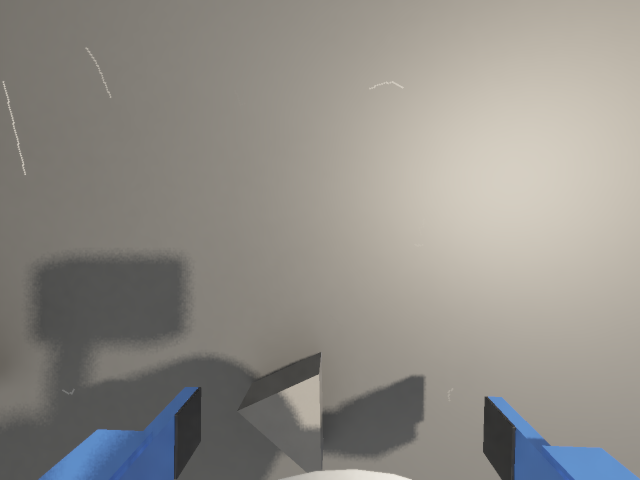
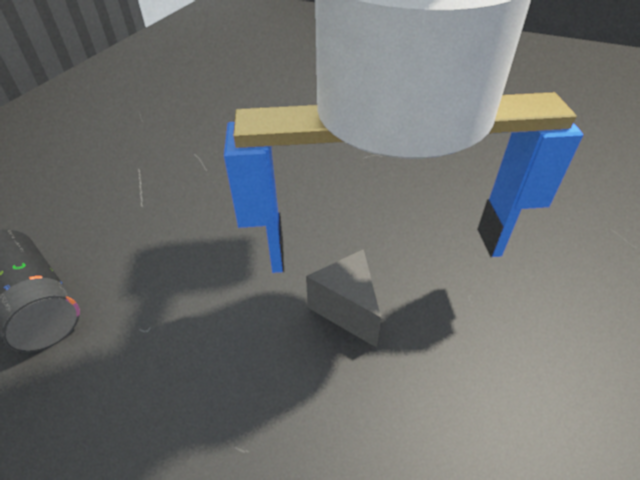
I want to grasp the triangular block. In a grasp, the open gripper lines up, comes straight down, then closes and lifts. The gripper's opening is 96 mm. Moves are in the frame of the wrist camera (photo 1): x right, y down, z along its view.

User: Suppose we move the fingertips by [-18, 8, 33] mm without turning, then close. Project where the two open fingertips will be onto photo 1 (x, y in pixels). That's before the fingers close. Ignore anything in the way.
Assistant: [183, 397] and [406, 404]

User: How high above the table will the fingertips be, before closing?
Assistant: 4 mm

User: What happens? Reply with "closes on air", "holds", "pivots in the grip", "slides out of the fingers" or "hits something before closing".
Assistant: holds
